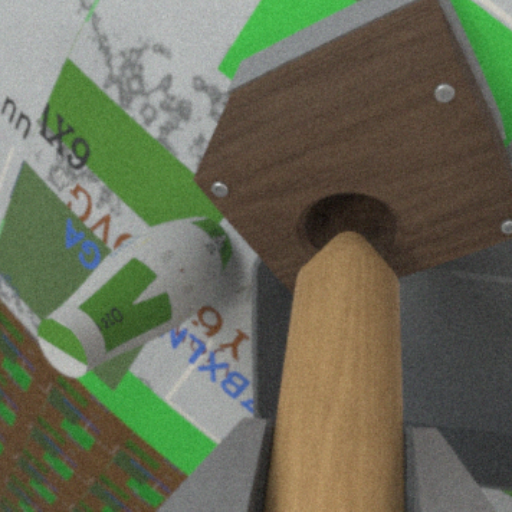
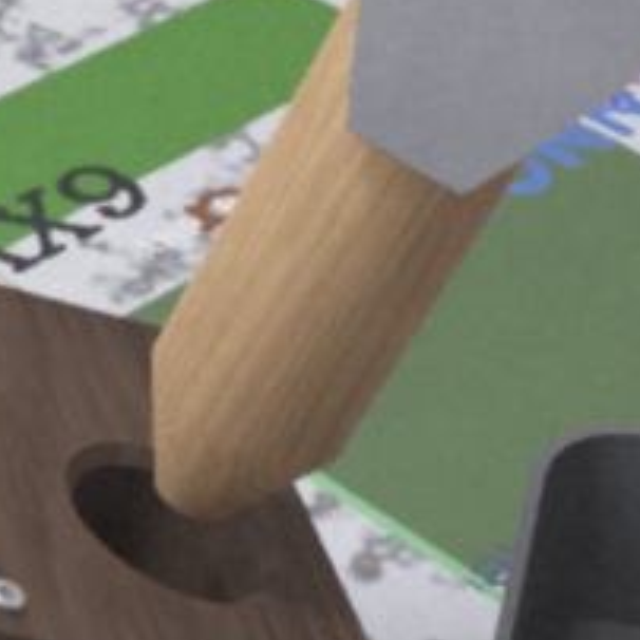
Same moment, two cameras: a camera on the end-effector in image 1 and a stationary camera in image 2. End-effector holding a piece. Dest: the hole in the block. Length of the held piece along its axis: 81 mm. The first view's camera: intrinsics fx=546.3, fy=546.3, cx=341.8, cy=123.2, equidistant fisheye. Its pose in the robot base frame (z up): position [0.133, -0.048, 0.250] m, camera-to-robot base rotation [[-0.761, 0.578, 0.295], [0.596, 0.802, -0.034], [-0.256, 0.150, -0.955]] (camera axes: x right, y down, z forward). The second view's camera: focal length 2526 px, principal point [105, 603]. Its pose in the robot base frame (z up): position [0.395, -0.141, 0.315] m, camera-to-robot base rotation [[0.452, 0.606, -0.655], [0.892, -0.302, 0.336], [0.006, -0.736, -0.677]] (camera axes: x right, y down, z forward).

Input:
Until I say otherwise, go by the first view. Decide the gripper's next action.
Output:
It's lined up and straight, so slide it straight in.
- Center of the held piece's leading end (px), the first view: [349, 244]
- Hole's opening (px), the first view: [350, 233]
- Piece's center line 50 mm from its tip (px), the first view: [340, 411]
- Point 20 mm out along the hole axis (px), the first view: [347, 289]
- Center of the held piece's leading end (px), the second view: [190, 496]
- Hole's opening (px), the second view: [175, 521]
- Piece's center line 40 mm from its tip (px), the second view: [349, 227]
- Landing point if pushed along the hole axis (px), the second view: [175, 521]
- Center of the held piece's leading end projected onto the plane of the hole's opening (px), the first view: [350, 233]
